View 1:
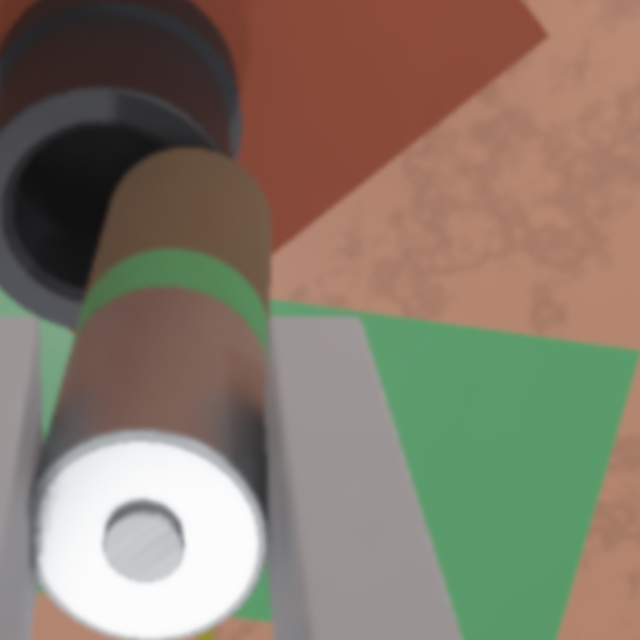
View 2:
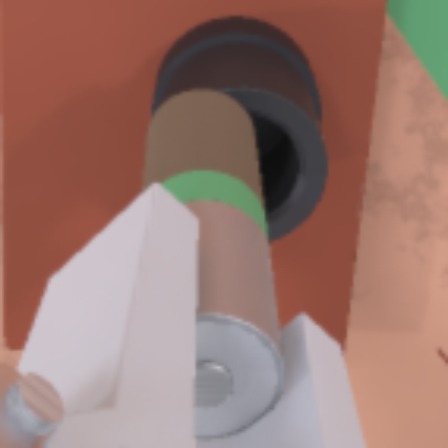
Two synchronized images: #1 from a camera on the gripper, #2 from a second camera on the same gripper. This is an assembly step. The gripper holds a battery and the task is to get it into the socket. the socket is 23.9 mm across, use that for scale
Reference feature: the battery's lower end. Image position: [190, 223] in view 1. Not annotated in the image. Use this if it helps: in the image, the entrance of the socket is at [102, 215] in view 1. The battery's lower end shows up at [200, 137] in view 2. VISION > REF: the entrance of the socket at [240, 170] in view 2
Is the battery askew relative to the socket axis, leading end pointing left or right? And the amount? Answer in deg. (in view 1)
Right, 4°
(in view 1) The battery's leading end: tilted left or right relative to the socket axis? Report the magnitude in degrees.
Right, 4°
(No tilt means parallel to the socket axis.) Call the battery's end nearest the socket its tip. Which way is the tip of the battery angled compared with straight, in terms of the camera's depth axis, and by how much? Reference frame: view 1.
Away from the camera, 2°
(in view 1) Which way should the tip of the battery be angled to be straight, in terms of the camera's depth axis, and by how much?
Toward the camera, 2°
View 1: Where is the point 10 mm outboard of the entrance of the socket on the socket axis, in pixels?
[99, 249]
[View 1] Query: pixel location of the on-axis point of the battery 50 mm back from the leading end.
[161, 421]
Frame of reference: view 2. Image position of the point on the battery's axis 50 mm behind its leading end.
[203, 289]
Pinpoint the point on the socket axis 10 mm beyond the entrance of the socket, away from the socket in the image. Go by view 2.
[242, 192]
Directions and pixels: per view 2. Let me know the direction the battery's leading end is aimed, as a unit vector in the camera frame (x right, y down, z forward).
[-0.02, -0.41, 0.91]
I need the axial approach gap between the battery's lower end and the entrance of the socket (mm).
2.2 mm
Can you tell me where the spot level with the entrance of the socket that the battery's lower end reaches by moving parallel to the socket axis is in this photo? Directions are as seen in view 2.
[200, 133]
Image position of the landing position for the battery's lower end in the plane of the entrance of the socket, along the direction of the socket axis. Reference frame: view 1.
[189, 215]
